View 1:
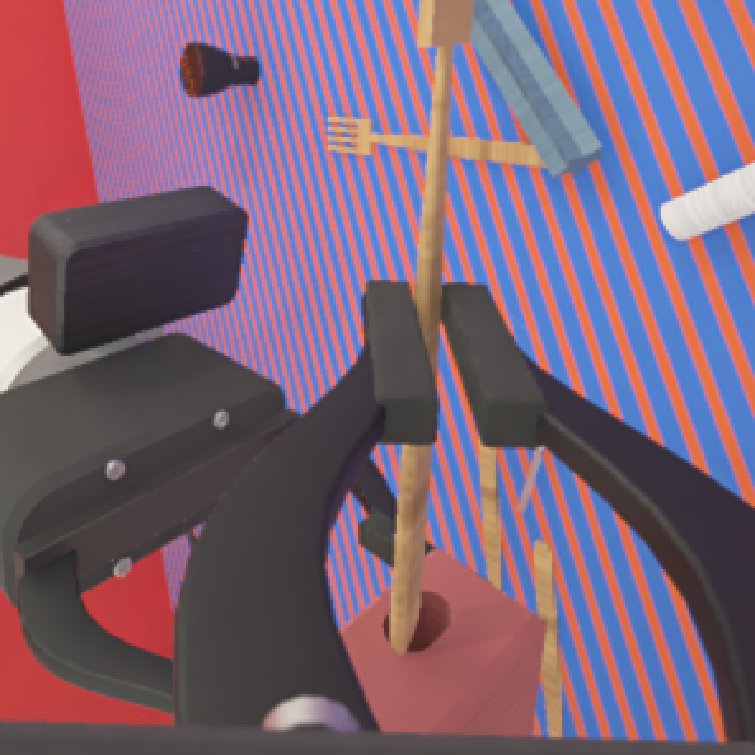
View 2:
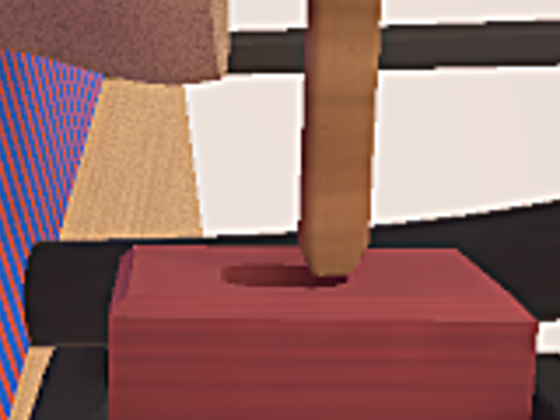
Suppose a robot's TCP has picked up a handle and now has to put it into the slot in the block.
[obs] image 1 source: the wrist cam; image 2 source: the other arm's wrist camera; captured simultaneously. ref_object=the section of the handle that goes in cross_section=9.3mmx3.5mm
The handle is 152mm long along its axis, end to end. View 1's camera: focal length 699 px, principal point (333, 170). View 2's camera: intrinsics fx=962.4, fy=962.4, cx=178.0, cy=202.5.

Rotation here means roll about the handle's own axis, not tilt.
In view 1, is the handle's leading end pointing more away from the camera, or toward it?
Away
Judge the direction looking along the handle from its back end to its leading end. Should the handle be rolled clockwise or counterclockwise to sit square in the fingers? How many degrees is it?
28.0° counterclockwise
